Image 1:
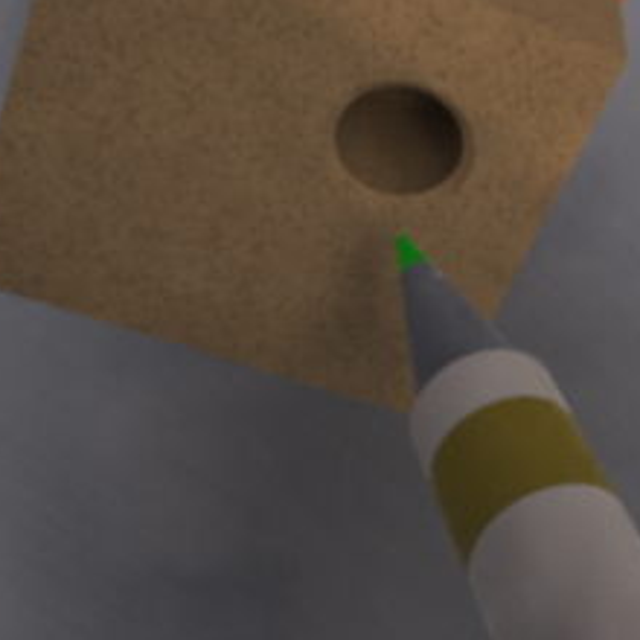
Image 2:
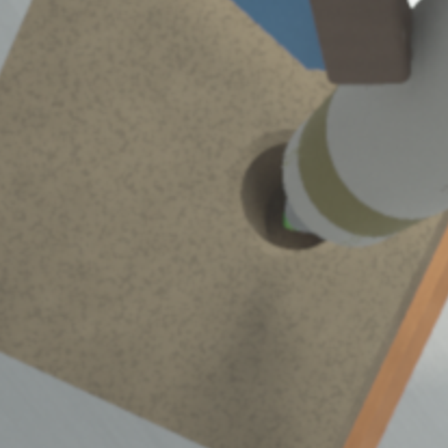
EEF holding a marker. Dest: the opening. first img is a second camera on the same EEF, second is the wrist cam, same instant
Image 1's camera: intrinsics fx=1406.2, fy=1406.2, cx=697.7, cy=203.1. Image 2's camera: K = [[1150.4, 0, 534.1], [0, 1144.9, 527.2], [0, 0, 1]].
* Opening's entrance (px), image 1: [398, 148]
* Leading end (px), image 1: [401, 240]
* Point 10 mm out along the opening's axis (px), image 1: [392, 182]
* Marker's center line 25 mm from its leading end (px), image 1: [447, 336]
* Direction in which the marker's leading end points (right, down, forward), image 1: [-0.40, -0.48, 0.78]
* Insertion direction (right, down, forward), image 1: [-0.10, -0.53, 0.84]
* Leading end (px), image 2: [289, 223]
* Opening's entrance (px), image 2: [293, 194]
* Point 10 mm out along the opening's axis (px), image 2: [285, 184]
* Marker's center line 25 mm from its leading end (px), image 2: [323, 198]
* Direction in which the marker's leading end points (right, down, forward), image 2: [-0.39, -0.10, 0.91]
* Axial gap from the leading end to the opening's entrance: 14.4 mm
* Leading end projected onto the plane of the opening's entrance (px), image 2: [299, 235]
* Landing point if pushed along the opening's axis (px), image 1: [409, 188]
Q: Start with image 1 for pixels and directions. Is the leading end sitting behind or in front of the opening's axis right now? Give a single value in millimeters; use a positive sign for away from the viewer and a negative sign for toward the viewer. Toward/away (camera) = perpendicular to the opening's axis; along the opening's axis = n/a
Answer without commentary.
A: 6.6
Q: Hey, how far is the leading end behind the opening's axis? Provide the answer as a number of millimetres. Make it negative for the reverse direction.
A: 6.6
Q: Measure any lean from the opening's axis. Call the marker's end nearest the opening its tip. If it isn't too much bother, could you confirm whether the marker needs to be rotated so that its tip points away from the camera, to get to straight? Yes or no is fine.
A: No
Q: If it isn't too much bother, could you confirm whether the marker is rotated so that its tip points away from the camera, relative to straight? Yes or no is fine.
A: Yes
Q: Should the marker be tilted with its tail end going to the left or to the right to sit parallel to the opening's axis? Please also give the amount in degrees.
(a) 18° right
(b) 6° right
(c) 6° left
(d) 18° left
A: d
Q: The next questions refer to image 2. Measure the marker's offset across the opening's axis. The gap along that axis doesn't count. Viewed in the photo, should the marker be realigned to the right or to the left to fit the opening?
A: Left
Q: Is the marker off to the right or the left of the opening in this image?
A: The right
